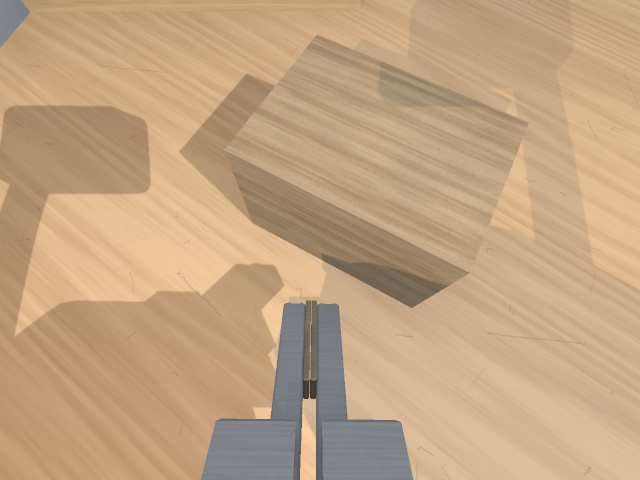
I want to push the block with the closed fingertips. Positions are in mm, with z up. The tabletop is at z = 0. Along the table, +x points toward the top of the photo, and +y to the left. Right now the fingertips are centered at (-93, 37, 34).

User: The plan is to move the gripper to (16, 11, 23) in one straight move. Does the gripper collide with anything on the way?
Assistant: Yes

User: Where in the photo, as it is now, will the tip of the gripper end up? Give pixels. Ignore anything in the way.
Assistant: (364, 92)
